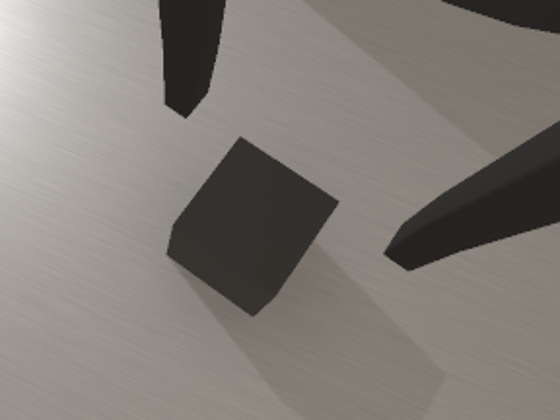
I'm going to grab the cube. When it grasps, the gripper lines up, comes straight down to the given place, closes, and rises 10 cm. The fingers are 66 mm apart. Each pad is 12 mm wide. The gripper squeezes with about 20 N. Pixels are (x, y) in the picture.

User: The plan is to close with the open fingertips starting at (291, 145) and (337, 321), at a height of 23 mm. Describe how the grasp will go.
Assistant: It slips out as the fingers close.
